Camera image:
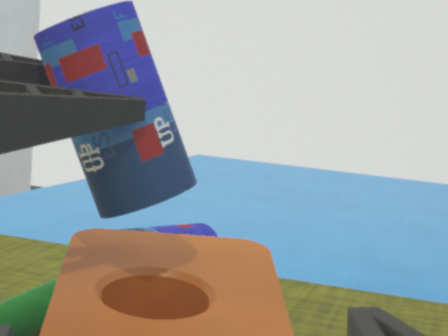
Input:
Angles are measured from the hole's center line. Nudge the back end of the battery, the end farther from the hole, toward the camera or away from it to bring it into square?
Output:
Toward the camera

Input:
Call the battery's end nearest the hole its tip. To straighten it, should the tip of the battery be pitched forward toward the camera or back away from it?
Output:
The tip should be pitched back away from the camera.

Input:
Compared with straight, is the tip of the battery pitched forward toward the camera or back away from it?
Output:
The tip is pitched forward toward the camera.

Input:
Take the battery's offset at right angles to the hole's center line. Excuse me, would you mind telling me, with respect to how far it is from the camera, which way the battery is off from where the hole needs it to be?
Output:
Too far from the camera

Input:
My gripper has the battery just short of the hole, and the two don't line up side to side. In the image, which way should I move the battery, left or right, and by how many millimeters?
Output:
Right, 4.1 mm

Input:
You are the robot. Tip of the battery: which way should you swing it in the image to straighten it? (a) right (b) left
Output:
b

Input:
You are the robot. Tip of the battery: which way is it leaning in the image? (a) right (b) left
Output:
a
